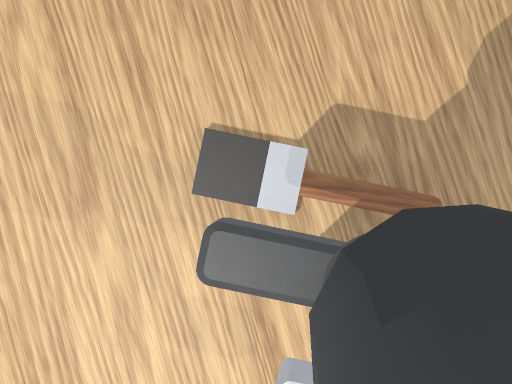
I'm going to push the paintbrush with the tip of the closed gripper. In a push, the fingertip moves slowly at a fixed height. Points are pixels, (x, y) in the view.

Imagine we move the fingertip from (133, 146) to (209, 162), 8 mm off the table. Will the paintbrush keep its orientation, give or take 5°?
Yes.
